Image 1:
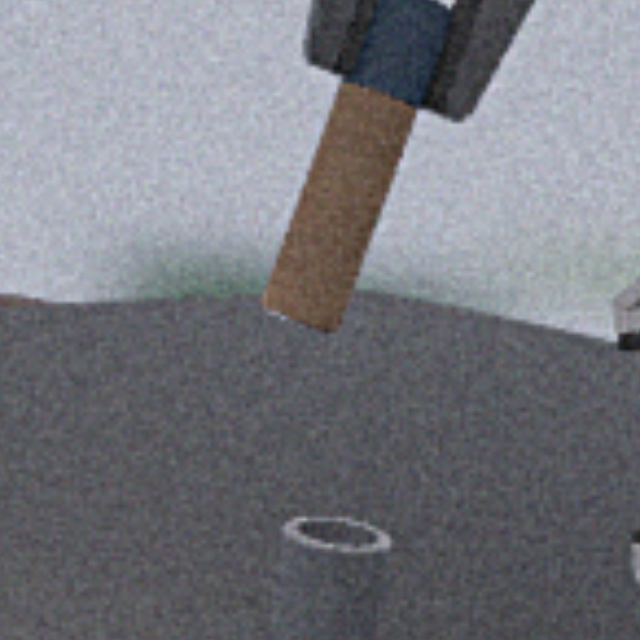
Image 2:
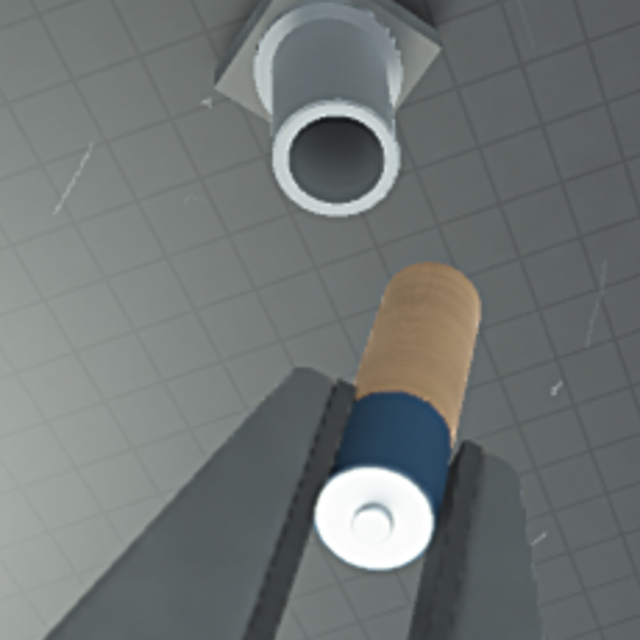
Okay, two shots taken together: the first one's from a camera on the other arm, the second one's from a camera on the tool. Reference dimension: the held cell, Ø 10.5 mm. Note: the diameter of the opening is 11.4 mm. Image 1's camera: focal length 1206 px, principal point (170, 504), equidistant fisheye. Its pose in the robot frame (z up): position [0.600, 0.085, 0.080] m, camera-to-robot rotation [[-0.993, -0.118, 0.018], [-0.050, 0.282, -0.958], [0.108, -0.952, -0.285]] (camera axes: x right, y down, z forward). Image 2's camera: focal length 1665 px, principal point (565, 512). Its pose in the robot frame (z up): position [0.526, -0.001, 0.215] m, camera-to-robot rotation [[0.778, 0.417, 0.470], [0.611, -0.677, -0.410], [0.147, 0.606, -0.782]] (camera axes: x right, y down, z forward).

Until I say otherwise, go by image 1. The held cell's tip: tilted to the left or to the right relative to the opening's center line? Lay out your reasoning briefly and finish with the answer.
Tip at (297, 320)
30 mm back along its center line: (378, 99)
If it were straight, that would be at (326, 85)
The difference has a component of 52.8 px to the right
At about 8.02 px/mm, that's 52.8 / 8.02 = 6.6 mm
Its tail end leans asin(6.6 / 30) = 13° that way, so its tip points to the left
So: Left
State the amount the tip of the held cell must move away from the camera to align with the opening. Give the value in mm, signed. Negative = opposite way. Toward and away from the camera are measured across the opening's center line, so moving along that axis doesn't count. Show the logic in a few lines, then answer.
Image 1: tip at (297, 320), opening at (338, 532)
Image 2: tip at (431, 306), opening at (336, 160)
Let g be the gap along the axis, d the offset away from image 1's camera, and s the offset to the right in image 1
s ≈ -9.1 mm
In image 1 it looks 25.9 mm out along the axis: 0.96 g + 0.29 d + 0.01 s = 25.9
In image 2 it looks 8.6 mm across the axis (right is positive): -0.69 d - 0.72 s = 8.6
Solving: g = 28.0 mm, d = -3.0 mm
So: 3.0
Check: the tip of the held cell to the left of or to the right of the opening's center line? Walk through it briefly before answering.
Tip at (297, 320), opening at (338, 532)
Gap along the axis ≈ 28.0 mm
Pushed straight in, it lands at (269, 529)
Its miss has a component of 67.9 px to the left
Scale that way ≈ 7.48 px/mm
Offset = 67.9 / 7.48 = 9.1 mm
So: Left
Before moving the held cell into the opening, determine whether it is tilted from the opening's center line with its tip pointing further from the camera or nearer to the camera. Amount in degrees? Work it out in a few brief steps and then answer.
If it were straight, the held cell would be seen about 83° from end-on
It's seen about 85° from end-on
Its tail end leans 85 - 83 = 2° further from the camera, so its tip points nearer to the camera
So: 2° nearer
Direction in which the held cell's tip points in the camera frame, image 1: [-0.33, 0.91, 0.26]
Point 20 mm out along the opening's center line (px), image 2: (344, 241)
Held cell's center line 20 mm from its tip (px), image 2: (409, 390)
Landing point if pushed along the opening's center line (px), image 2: (412, 187)
